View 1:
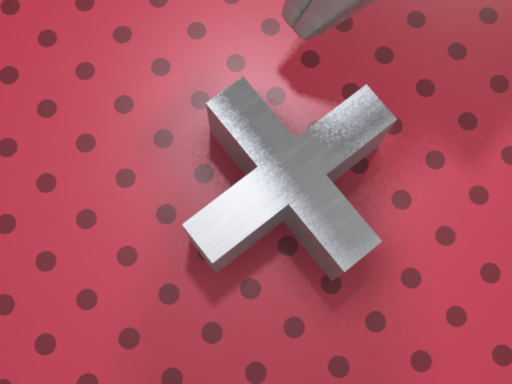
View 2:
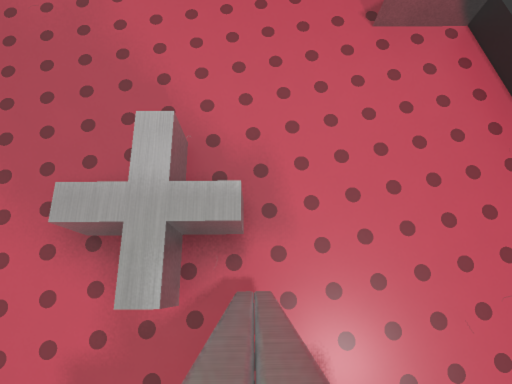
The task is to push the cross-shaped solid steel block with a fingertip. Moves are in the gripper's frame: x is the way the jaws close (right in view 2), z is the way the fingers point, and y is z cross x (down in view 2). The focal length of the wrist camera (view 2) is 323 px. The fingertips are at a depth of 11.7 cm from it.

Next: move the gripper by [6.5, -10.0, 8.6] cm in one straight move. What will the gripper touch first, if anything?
Nothing
